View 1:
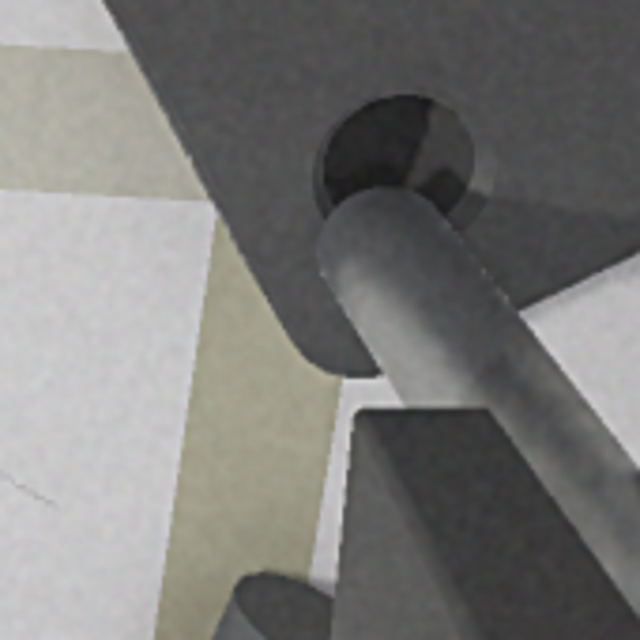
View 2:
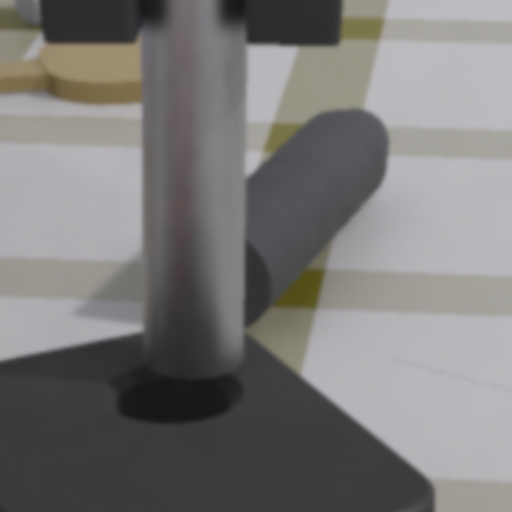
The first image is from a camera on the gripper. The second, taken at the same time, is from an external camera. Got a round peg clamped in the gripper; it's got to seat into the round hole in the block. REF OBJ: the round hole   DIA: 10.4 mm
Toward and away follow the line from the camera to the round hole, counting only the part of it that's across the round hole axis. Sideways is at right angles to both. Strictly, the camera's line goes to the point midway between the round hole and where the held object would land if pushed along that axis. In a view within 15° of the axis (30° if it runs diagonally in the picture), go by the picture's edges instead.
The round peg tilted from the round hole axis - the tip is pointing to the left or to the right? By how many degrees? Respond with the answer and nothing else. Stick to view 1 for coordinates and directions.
right, 1°
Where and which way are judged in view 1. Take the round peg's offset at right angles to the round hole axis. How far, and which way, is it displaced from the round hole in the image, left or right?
4.2 mm left
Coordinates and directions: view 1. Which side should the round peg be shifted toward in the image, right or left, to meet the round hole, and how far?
Right, 4.2 mm
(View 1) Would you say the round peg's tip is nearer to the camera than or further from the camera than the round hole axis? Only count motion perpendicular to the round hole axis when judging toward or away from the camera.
further
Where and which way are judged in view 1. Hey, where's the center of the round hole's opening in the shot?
(404, 172)
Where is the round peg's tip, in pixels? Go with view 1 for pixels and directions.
(378, 241)
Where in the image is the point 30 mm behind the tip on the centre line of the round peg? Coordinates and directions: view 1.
(556, 494)
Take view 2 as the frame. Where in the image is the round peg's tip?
(192, 366)
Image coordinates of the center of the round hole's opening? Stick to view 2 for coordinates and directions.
(172, 392)
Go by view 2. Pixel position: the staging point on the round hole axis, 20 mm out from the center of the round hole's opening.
(167, 176)
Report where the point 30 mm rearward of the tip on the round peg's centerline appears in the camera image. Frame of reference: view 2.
(194, 40)
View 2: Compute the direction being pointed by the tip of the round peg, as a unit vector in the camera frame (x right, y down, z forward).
[-0.02, 0.88, 0.47]
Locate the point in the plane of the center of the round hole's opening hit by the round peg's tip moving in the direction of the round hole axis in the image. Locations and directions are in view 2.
(193, 369)
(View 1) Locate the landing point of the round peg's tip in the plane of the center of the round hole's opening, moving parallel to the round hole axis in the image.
(377, 239)
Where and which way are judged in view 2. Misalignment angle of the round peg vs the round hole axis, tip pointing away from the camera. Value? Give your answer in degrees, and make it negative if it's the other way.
1
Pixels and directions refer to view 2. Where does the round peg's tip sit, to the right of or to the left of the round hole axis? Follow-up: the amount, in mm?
right, 1.8 mm
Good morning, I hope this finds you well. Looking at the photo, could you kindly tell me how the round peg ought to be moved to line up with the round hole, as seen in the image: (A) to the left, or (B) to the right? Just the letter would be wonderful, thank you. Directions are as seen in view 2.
A
